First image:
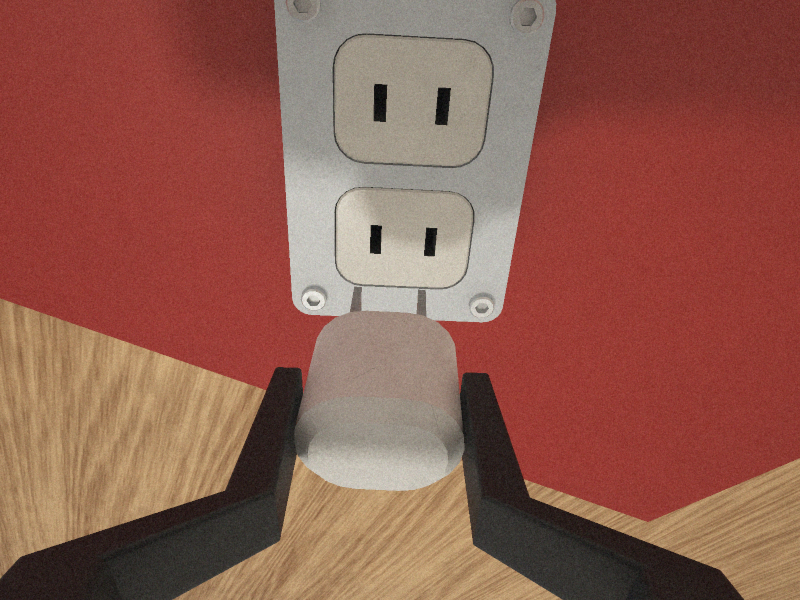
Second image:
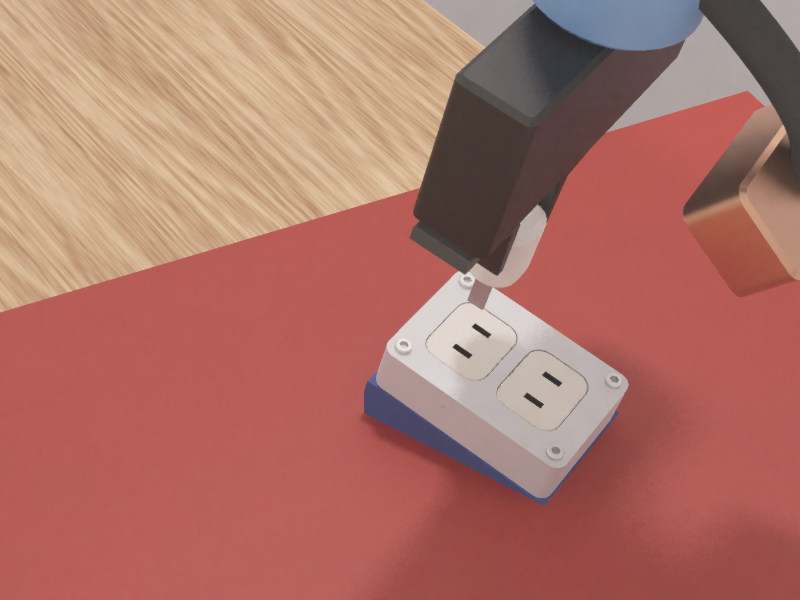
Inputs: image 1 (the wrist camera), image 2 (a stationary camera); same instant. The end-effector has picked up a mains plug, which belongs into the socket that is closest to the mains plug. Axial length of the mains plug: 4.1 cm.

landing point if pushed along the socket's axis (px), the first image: (391, 250)
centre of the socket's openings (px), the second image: (472, 340)
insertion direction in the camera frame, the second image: [-0.21, 0.62, 0.76]
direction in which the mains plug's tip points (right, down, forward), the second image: [-0.22, 0.63, 0.74]
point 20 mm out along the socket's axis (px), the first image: (403, 285)
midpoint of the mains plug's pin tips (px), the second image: (484, 294)
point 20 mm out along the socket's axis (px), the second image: (485, 306)
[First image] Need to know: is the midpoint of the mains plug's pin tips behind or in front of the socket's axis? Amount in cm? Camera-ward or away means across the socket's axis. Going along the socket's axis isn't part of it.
behind, 0.25 cm
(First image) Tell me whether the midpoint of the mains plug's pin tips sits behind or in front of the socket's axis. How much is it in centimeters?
behind, 0.25 cm
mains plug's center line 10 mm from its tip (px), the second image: (492, 276)
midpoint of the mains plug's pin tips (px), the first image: (389, 300)
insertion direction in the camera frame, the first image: [0.00, -0.54, 0.84]
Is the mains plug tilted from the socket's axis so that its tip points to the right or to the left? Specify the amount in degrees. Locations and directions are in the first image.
right, 1°
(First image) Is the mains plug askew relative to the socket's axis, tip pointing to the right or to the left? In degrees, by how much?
right, 1°
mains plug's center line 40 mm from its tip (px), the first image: (378, 452)
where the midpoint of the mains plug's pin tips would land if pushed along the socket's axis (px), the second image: (469, 332)
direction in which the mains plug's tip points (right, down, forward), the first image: [0.02, -0.54, 0.84]
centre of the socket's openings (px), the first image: (403, 241)
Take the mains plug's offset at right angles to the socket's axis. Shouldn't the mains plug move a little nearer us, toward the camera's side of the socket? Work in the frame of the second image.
Yes
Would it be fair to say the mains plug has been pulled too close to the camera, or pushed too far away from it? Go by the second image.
pushed
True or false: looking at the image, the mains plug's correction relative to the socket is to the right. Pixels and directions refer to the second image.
True
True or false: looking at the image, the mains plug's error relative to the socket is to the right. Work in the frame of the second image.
False
